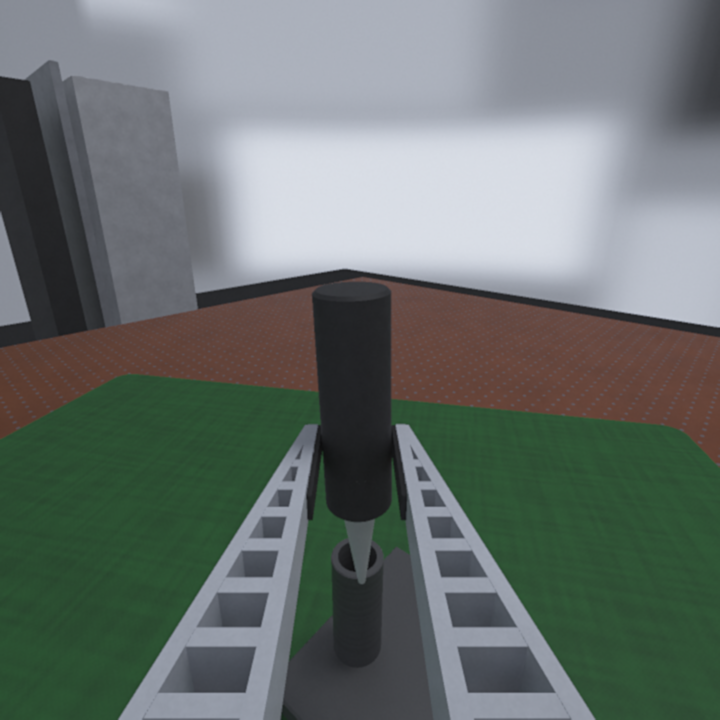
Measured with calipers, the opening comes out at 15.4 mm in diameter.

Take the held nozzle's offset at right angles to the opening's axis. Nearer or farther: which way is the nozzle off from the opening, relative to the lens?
Nearer
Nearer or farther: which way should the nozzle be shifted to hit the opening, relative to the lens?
Farther
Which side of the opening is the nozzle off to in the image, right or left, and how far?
Right, 2 mm
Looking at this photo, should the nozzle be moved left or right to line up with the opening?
It should be moved left.
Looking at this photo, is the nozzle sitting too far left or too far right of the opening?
It's sitting too far right.
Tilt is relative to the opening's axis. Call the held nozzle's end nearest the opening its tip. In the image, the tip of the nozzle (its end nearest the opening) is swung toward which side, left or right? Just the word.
right
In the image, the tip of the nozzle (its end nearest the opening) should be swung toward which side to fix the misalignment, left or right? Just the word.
left
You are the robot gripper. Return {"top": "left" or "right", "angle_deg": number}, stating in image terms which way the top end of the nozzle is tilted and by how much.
{"top": "left", "angle_deg": 2}
